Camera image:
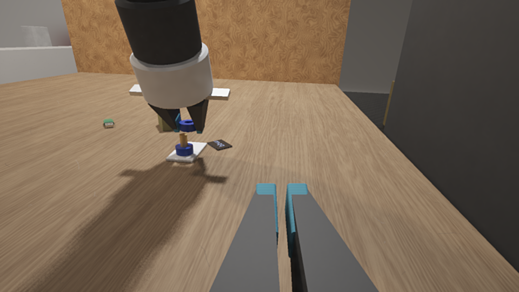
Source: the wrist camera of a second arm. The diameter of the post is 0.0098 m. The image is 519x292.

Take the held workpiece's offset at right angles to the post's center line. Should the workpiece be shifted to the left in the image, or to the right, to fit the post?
It should be shifted to the left.
